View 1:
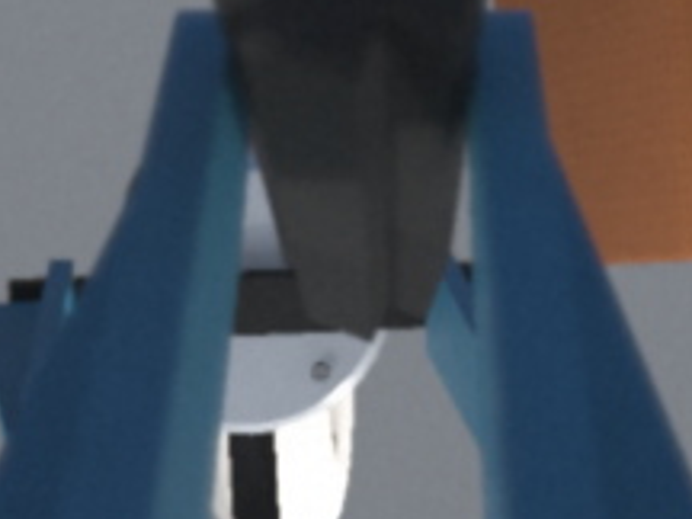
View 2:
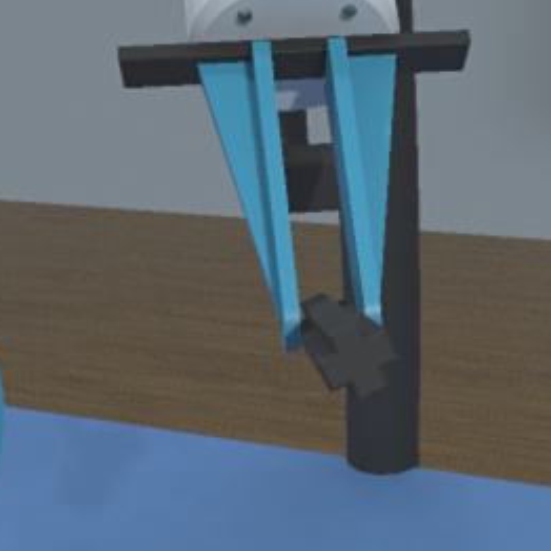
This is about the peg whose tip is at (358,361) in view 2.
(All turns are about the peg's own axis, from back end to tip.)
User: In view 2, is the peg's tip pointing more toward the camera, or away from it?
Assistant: Toward
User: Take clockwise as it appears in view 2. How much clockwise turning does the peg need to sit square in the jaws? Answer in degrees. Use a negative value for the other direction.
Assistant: 21
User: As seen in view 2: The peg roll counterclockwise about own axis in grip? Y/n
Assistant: Yes
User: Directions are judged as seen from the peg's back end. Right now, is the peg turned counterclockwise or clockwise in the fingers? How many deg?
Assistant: Clockwise, 21°
